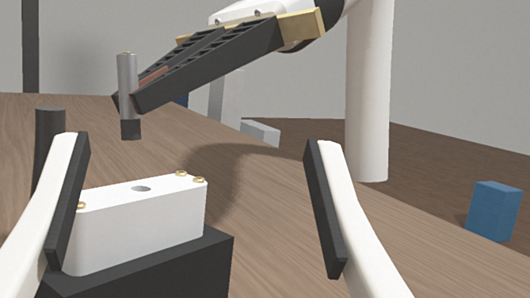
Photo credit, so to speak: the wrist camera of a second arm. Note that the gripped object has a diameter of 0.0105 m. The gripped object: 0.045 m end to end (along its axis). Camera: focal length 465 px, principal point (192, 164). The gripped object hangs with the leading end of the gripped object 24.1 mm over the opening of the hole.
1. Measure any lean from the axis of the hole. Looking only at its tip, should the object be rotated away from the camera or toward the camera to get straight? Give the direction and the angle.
Away from the camera, 8°

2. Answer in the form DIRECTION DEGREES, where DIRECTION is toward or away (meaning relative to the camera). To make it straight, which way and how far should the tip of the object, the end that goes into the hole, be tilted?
away 8

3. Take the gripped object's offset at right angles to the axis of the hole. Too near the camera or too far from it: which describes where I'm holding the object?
Too far from it.

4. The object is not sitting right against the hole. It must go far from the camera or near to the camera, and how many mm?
Near to the camera, by 8 mm.

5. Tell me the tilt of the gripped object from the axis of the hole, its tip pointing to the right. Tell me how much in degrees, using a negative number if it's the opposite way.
6

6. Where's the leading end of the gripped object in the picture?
(131, 139)

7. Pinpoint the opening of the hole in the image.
(140, 188)

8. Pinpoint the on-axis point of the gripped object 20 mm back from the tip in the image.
(129, 101)

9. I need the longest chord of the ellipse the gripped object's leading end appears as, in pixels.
19

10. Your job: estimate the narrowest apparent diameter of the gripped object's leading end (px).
1

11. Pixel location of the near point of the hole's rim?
(140, 191)

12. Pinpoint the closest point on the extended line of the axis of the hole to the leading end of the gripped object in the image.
(143, 143)

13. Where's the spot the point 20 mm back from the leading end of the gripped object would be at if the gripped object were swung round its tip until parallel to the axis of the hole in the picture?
(133, 101)

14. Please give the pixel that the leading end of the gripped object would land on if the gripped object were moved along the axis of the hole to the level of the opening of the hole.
(129, 183)
